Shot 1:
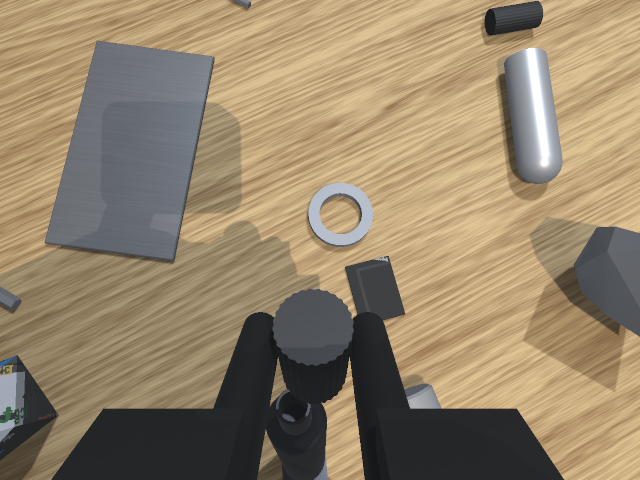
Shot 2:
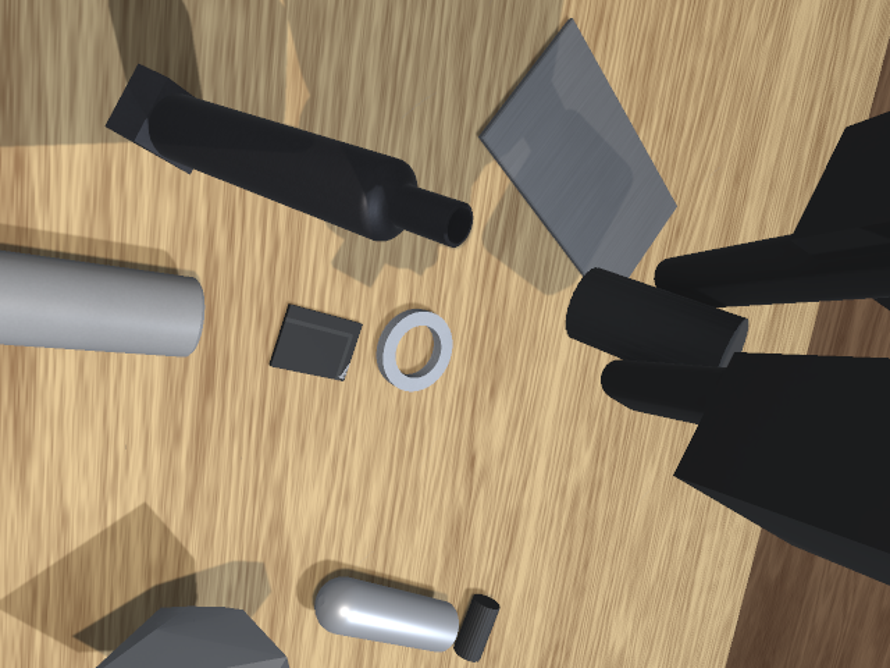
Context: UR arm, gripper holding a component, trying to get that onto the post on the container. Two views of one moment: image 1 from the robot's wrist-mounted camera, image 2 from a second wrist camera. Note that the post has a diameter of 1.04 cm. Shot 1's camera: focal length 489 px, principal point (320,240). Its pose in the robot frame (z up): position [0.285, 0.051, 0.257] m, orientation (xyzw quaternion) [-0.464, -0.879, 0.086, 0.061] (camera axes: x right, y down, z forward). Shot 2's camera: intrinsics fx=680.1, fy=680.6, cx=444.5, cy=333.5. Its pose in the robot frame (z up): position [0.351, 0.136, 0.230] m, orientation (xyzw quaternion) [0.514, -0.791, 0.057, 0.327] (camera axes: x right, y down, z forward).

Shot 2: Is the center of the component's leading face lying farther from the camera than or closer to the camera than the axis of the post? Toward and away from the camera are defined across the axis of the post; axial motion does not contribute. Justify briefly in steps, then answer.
Shot 2: leading end at (585,303), post at (459,225)
Shot 1: leading end at (314,371), post at (293,406)
Let g be the gap along the axis, d the offset away from shot 2's camera, and s the offset downward in shot 2
s ≈ 6.2 mm
In shot 2 it looks 27.9 mm out along the axis: 0.83 g + 0.56 d - 0.01 s = 27.9
In shot 1 it looks 6.2 mm out along the axis: 0.22 g + 0.97 d + 0.06 s = 6.2
Solving: g = 35.0 mm, d = -1.9 mm
Answer: closer
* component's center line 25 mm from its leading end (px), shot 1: (313,332)
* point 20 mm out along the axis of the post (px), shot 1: (289,388)
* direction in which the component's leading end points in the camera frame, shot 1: [0.00, 0.52, 0.85]
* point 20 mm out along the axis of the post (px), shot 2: (534,251)
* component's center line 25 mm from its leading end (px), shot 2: (711,350)
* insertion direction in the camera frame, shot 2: [-0.77, -0.36, 0.53]
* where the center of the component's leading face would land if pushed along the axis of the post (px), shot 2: (444,250)
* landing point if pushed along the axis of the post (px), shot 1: (315,406)

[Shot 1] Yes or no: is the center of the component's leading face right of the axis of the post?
yes

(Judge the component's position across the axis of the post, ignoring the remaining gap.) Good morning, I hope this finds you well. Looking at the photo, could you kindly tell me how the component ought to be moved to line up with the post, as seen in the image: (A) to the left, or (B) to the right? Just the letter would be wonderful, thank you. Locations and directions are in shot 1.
A
